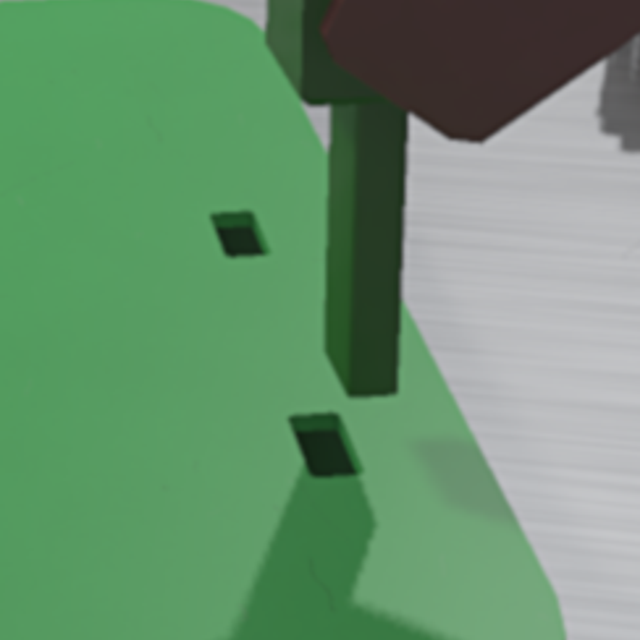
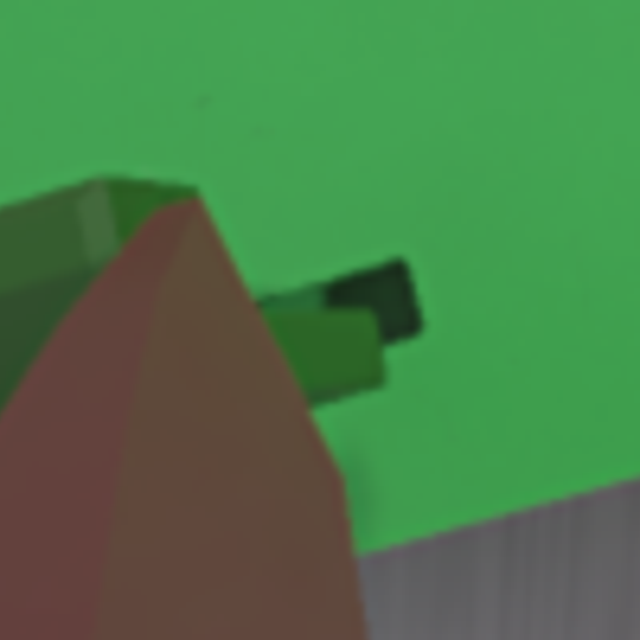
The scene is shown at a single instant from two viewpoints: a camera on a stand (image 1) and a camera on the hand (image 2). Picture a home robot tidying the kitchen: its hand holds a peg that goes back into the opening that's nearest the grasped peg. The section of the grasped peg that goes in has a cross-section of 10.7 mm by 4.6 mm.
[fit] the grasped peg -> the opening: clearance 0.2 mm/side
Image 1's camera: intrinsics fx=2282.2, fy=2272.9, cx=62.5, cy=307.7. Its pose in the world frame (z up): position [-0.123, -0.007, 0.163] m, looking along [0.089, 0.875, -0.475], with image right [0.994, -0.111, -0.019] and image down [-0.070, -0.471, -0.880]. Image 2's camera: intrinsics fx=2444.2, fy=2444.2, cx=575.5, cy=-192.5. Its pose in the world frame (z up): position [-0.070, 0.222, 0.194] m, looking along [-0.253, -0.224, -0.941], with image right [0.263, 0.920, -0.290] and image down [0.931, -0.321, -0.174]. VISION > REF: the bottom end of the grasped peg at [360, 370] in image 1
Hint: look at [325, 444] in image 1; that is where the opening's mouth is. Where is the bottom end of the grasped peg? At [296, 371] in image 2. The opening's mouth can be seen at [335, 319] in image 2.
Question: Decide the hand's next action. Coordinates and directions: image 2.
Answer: Swing the peg's rear end 4° away from the viewer, pivoting on its tip. Shift the peg 2.8 mm toward the top of the picture. Then guide it straight in.
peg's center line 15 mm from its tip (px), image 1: [365, 215]
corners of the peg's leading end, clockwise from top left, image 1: [321, 347], [371, 343], [399, 395], [347, 399]
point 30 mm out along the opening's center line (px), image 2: [102, 332]
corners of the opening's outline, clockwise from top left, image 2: [244, 303], [407, 253], [428, 334], [263, 384]
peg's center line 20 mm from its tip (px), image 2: [160, 381]
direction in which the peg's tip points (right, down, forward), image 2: [0.23, 0.19, 0.95]
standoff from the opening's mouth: 7.5 mm
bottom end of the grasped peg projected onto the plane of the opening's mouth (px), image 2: [345, 365]
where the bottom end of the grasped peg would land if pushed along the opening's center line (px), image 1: [356, 442]
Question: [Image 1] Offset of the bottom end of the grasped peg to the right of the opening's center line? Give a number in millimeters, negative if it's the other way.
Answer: 2.8
